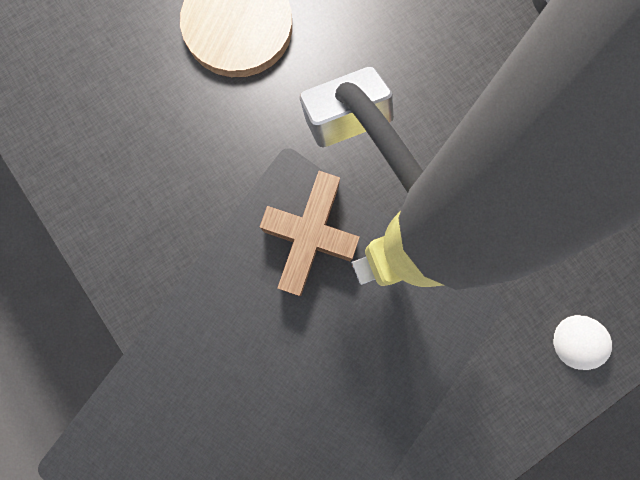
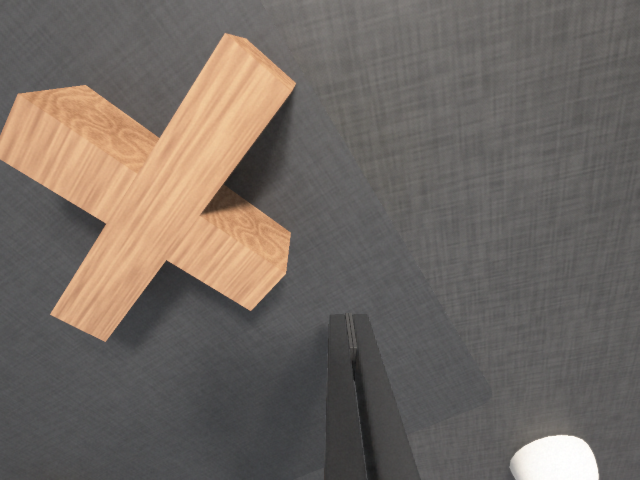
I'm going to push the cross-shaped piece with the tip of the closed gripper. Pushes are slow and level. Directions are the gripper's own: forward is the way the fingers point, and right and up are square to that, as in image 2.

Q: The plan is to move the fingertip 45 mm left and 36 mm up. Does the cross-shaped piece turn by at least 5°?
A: No

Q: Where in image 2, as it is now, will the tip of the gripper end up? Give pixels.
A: (228, 255)

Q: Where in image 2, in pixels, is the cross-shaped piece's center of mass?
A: (170, 201)
